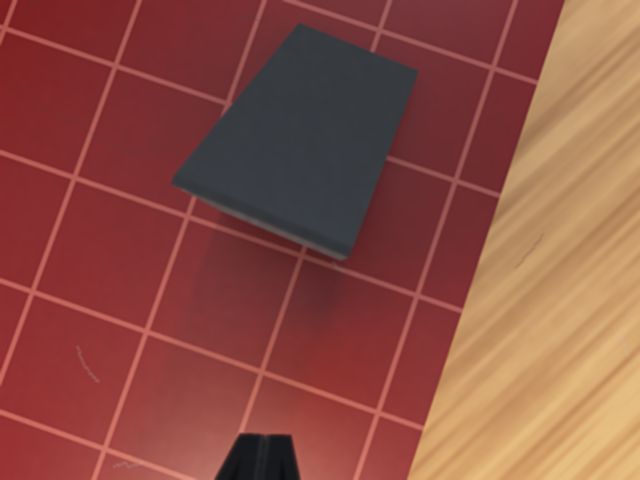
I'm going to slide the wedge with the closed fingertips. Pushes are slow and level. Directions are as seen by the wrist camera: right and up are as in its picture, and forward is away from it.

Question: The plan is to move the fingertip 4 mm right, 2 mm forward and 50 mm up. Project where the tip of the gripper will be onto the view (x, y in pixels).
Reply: (286, 206)

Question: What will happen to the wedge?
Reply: It slides along with almost no turn.
